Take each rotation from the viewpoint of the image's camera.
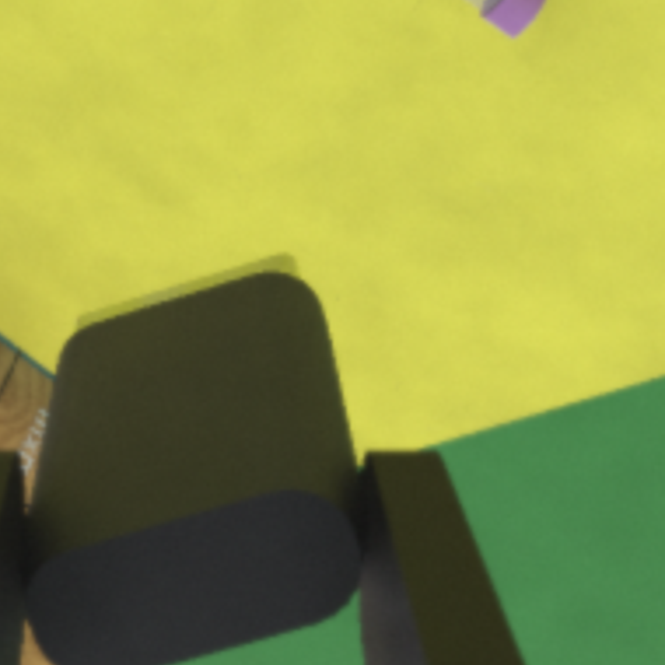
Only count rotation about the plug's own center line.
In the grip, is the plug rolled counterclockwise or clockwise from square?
Counterclockwise
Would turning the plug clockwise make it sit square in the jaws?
Yes
